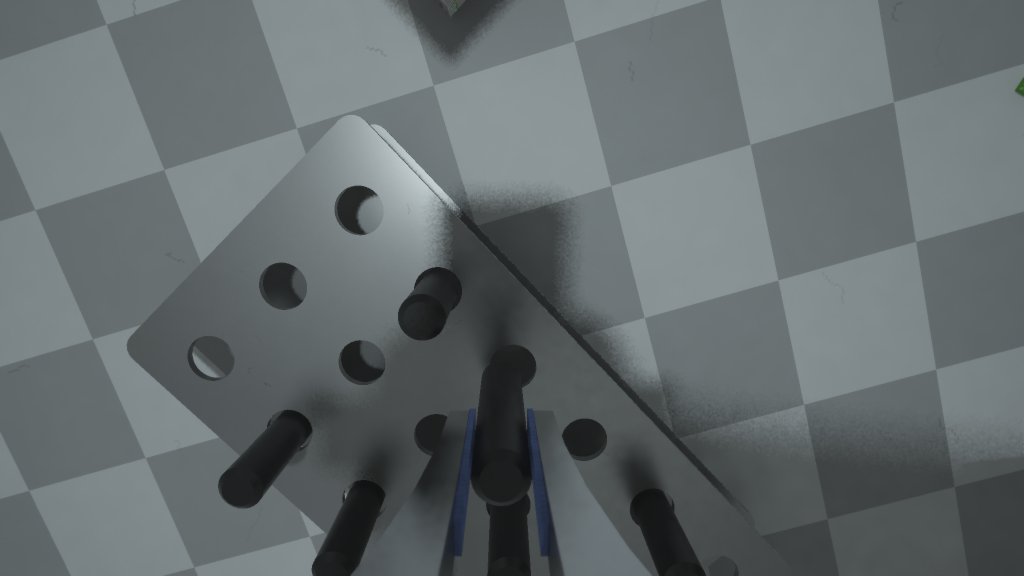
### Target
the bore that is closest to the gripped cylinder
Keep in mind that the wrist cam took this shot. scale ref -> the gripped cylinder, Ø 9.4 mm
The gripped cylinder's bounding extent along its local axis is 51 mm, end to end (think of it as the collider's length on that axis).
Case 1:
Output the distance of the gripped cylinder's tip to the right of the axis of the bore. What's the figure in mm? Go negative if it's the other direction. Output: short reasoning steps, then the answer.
Tip at (501, 378), bore at (512, 367)
Gap along the axis ≈ 5.4 mm
Pushed straight in, it lands at (501, 370)
Its miss has a component of 11.6 px to the left
Scale that way ≈ 4.03 px/mm
Offset = 11.6 / 4.03 = 2.9 mm
Final answer: -2.9
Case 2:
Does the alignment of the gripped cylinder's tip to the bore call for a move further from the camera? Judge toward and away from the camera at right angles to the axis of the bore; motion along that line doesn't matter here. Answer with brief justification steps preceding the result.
Tip at (501, 378), bore at (512, 367)
Gap along the axis ≈ 5.4 mm
Pushed straight in, it lands at (501, 370)
Its miss has a component of 3.5 px further from the camera
Scale that way ≈ 3.86 px/mm
Offset = 3.5 / 3.86 = 0.9 mm
Final answer: no
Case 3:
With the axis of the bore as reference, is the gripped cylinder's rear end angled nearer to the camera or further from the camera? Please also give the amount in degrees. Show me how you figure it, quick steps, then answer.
If it were straight, the gripped cylinder would be seen about 20° from end-on
It's seen about 18° from end-on
Its rear end leans 20 - 18 = 2° nearer to the camera, so its tip points further from the camera
Final answer: 2° nearer
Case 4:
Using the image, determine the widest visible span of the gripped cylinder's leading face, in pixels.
28
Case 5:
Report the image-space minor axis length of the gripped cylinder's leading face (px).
27
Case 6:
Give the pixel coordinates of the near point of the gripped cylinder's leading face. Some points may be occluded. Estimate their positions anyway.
(501, 364)
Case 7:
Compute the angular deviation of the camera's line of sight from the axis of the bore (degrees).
19
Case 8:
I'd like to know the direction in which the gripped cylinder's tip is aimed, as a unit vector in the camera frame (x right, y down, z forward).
[0.00, -0.15, 0.99]
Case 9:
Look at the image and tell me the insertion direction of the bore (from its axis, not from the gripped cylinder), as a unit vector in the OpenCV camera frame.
[0.01, -0.19, 0.98]
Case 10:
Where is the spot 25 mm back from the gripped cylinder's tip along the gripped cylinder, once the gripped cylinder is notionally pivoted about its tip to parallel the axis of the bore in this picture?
(500, 422)
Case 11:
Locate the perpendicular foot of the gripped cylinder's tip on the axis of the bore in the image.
(513, 374)
